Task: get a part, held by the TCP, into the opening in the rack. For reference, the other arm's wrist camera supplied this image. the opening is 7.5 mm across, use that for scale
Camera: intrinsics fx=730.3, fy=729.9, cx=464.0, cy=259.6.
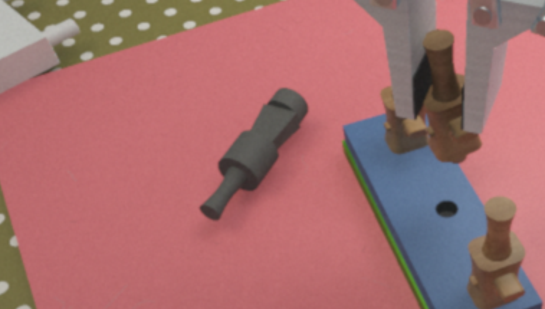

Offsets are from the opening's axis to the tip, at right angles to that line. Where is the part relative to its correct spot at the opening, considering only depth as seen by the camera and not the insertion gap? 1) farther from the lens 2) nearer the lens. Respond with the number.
1
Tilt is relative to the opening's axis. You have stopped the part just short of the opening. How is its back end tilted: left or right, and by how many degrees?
Left, 7°
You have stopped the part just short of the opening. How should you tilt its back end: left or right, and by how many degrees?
Right, 7°
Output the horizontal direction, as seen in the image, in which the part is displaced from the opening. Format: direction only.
right
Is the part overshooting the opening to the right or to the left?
right
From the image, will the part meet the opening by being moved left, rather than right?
Yes
